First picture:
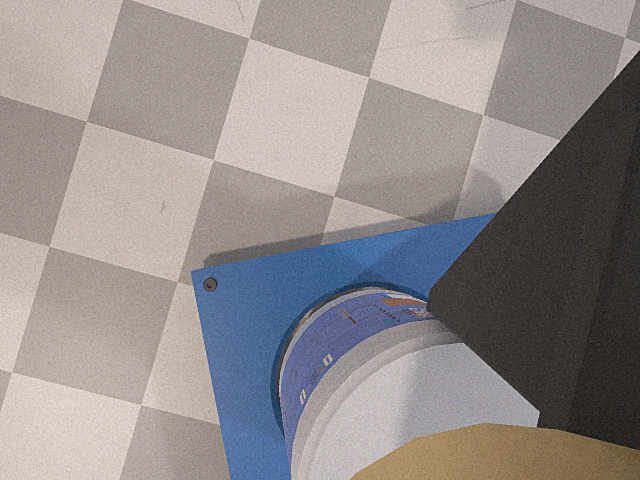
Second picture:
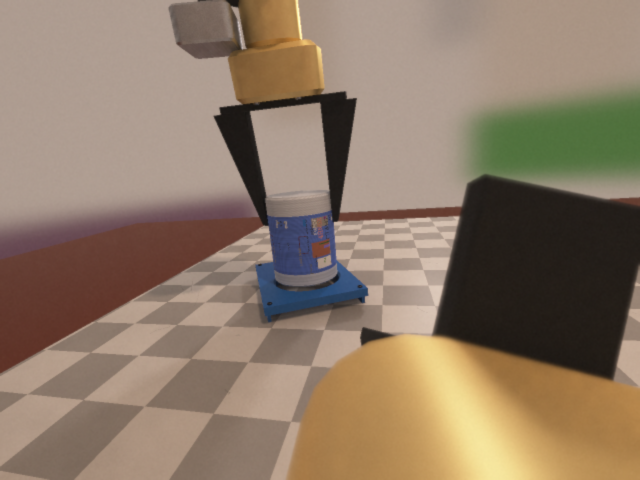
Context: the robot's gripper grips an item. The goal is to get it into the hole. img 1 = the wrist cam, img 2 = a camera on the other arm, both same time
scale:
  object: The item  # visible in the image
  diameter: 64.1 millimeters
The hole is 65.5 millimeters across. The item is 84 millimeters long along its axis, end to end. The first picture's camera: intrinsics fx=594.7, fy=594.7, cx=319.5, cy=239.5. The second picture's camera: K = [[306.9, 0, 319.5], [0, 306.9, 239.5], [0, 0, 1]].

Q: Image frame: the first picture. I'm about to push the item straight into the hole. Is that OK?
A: Yes. It's lined up and straight, so slide it straight in.
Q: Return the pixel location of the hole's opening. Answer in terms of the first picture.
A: [372, 383]
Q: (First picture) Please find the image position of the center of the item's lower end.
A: [374, 384]
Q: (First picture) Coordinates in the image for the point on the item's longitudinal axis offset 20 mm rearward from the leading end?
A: [387, 401]
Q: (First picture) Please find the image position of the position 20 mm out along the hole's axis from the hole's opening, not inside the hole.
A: [385, 400]
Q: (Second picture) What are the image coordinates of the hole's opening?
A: [307, 277]
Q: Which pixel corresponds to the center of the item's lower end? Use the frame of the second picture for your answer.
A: [306, 275]
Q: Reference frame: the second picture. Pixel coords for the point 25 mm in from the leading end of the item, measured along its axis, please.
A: [304, 252]
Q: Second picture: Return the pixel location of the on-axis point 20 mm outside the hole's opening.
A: [305, 259]
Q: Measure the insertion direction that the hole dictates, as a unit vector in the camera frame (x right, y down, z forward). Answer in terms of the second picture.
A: [0.09, 0.97, 0.24]
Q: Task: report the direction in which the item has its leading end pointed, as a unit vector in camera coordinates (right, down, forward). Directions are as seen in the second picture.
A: [0.08, 0.97, 0.24]
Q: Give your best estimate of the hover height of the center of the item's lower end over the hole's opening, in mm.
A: 2.2
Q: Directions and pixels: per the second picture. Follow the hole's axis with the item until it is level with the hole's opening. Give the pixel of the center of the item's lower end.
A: [306, 277]
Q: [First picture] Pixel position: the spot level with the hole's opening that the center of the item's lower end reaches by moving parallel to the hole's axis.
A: [373, 382]
